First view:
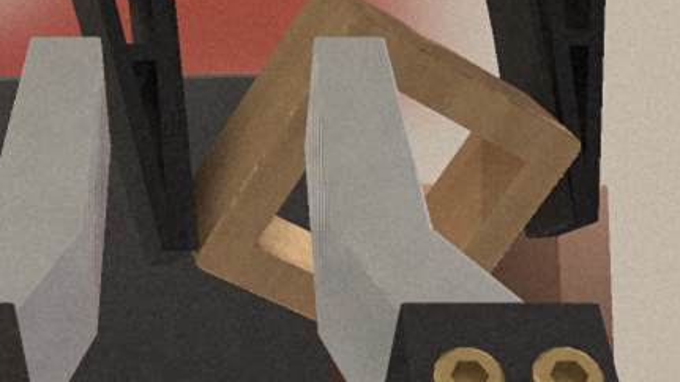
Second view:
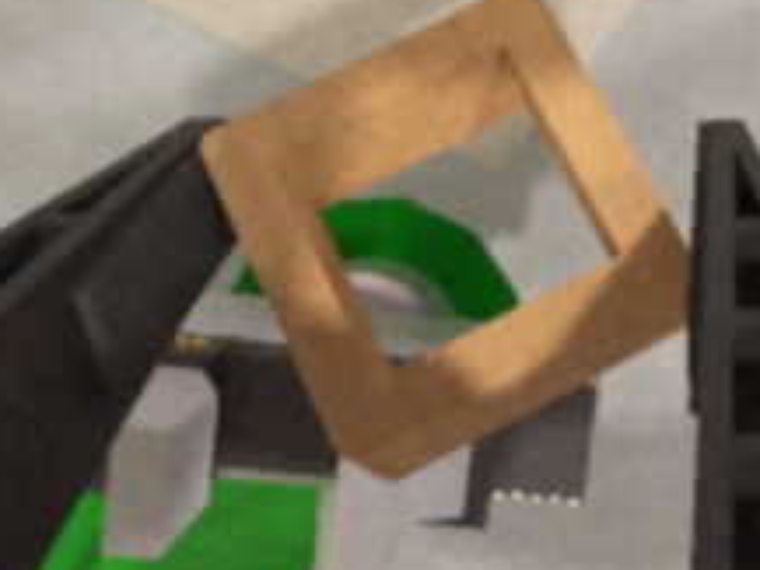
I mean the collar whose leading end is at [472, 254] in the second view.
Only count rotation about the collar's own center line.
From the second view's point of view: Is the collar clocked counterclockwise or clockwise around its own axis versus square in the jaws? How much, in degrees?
counterclockwise, 30 degrees

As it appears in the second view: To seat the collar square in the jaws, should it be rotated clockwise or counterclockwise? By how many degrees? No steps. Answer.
clockwise, 30 degrees

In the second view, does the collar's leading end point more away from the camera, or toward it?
away

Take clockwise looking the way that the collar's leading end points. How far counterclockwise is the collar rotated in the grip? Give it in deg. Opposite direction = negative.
+30
